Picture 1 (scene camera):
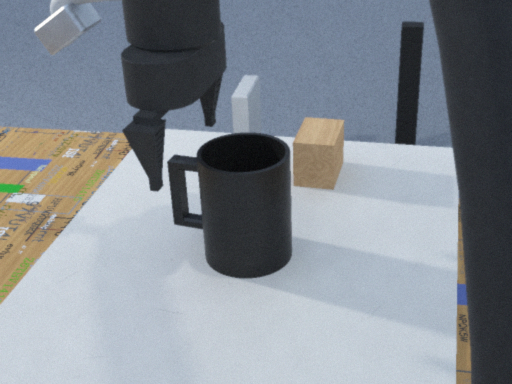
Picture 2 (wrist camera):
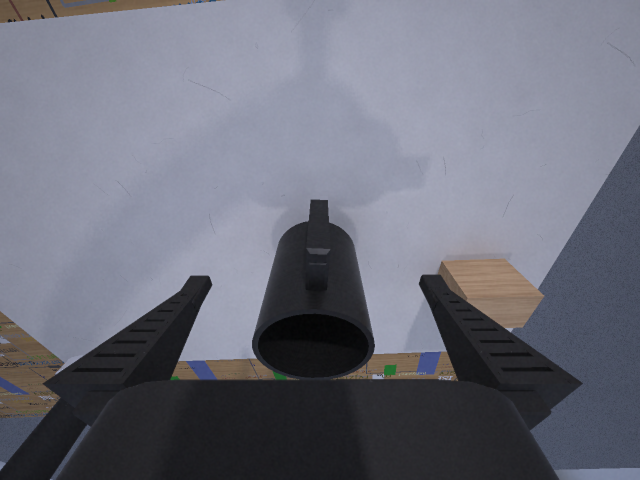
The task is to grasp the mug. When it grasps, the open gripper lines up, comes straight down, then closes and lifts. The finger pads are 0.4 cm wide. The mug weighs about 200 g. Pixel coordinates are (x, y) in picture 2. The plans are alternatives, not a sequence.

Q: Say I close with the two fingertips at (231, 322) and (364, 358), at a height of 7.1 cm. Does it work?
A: No.

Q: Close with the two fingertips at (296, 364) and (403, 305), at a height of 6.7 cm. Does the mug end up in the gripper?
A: No.

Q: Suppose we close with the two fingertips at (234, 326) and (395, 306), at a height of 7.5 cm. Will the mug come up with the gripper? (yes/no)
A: yes

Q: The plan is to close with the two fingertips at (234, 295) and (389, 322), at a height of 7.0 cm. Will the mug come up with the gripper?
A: Yes

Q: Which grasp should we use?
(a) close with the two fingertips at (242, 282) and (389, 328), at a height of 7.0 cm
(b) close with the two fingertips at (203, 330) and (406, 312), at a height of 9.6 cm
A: (a)

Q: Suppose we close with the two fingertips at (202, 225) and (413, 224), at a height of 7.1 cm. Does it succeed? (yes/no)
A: no

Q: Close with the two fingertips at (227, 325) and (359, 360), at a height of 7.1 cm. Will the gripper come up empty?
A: Yes

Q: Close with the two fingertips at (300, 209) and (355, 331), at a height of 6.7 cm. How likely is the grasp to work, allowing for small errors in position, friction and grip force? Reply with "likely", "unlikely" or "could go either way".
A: could go either way

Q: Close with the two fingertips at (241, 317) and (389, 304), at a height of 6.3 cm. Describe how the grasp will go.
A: It's held firmly, and lifts cleanly.

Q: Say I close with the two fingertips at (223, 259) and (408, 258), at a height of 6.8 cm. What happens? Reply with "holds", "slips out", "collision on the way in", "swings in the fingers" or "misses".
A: holds
